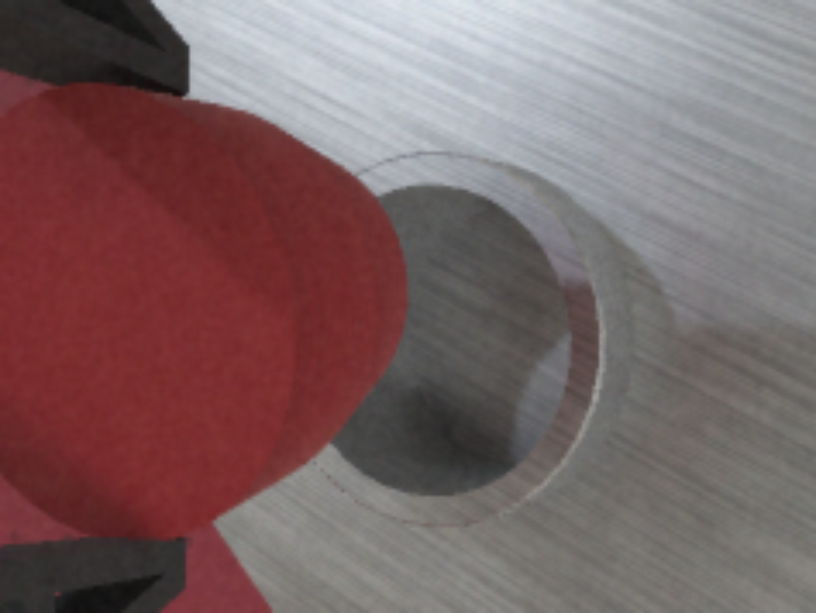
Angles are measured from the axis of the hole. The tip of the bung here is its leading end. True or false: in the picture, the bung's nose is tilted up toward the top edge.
True

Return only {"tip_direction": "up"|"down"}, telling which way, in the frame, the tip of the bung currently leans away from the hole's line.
{"tip_direction": "up"}

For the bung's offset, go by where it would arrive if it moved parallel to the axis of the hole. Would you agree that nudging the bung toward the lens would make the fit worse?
No

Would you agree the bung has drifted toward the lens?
No

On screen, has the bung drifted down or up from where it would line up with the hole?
Up

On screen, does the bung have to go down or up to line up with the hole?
Down
